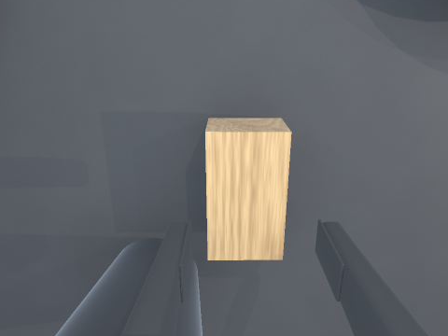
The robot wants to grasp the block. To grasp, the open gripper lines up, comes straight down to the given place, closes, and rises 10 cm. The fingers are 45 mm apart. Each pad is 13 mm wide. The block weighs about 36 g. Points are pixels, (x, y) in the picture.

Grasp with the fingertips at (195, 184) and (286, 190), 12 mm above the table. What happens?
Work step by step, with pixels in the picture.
Way in: clear.
The fingers overlap it by 15 mm from their tips.
Width at the pads: 35 mm
Once gripped, the pads press on it head-on.
Weight: about 36 g
Center of mass: (245, 188), 1 mm horizontally from the middle of where it's gripped
The pads can hold that.
Answer: It's held firmly, and lifts cleanly.
